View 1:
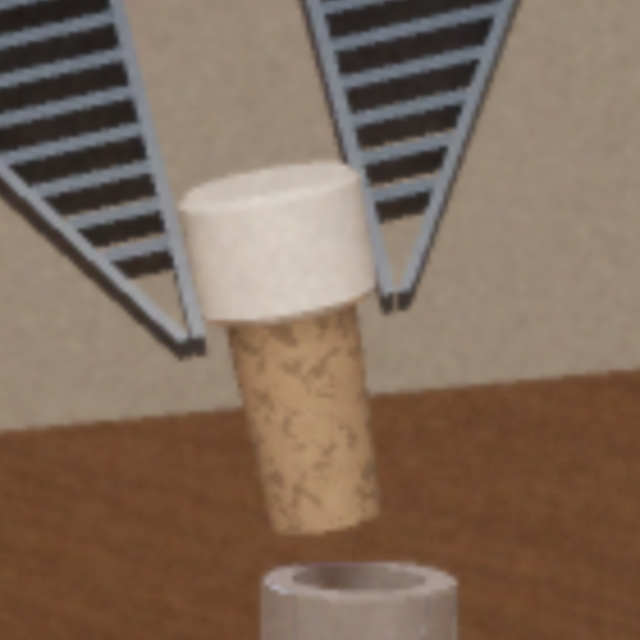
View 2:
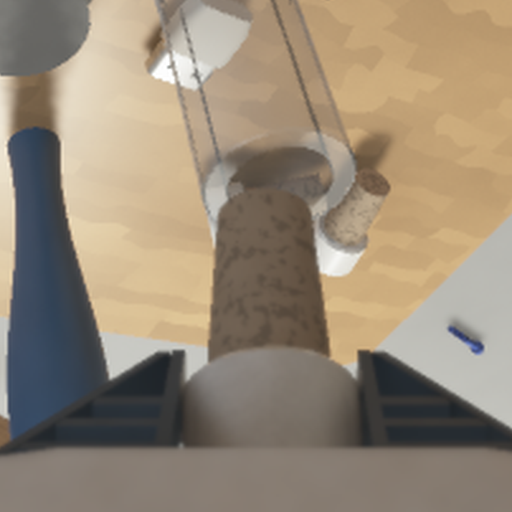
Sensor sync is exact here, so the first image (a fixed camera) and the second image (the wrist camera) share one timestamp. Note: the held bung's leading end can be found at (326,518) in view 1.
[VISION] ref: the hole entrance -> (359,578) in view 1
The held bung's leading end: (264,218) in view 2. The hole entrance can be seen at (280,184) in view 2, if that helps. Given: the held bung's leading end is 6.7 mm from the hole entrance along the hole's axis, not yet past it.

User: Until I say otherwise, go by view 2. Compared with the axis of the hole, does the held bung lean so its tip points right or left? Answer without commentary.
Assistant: Right
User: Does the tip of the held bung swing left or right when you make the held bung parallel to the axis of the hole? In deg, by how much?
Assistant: 11° left
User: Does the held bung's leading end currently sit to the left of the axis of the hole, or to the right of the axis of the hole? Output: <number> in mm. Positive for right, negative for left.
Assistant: -3
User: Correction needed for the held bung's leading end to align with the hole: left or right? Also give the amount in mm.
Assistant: 3 mm right
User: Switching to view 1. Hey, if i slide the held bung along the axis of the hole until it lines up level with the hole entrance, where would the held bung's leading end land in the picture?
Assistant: (325,576)
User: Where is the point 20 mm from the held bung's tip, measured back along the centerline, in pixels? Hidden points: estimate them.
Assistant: (296,348)
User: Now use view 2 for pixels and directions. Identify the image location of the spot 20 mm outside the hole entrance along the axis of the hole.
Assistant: (315,302)
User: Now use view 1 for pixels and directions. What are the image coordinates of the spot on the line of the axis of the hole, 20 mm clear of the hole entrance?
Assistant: (362,404)
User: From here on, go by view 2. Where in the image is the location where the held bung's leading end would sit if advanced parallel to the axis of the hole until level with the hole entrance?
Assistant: (254,180)
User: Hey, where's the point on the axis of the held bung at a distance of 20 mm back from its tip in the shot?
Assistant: (269,350)
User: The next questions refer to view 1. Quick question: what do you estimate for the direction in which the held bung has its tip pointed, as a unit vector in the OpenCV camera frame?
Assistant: [0.19, 0.96, 0.19]
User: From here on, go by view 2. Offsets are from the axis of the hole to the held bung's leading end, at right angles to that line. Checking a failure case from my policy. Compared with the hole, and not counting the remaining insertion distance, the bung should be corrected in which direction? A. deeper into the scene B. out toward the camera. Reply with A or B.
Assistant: A
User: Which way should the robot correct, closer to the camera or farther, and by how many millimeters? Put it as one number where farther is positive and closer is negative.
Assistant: +2 mm
